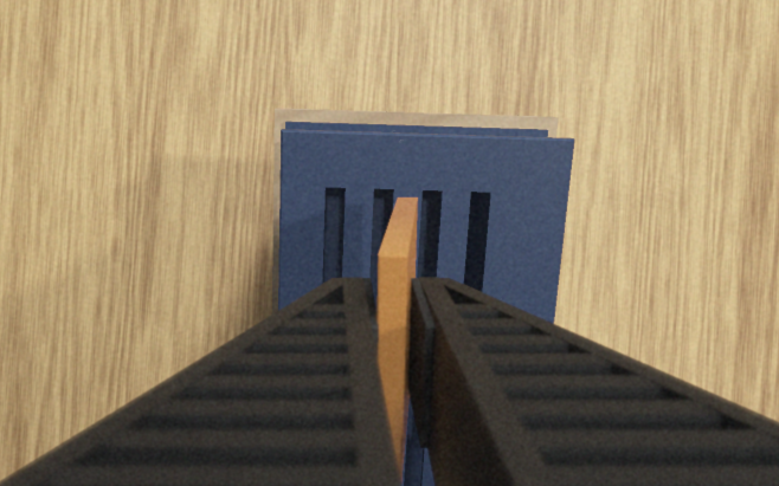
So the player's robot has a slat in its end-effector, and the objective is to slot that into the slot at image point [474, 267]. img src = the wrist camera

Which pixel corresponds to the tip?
[405, 280]
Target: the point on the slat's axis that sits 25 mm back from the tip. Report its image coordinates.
[399, 314]
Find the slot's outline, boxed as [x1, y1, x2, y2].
[459, 191, 491, 339]
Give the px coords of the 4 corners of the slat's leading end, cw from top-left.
[397, 197], [417, 197], [412, 359], [393, 358]
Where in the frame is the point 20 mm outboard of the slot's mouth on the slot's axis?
[492, 292]
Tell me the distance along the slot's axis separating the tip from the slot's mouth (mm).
18
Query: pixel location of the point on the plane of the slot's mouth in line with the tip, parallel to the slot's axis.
[397, 258]
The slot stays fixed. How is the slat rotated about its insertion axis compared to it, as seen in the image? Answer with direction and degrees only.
counterclockwise 1.7 degrees
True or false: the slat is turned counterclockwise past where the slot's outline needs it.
True
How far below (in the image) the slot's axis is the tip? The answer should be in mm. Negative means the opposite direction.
-2
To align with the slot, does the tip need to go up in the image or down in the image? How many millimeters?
2 mm down
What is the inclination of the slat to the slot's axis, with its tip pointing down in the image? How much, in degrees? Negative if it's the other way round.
1.3
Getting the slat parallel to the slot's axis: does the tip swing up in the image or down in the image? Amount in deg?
1.3 deg up
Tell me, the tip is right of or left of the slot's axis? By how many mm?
16 mm left
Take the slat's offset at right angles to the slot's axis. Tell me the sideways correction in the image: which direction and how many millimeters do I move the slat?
Right, 16 mm
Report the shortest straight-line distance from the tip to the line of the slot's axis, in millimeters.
16
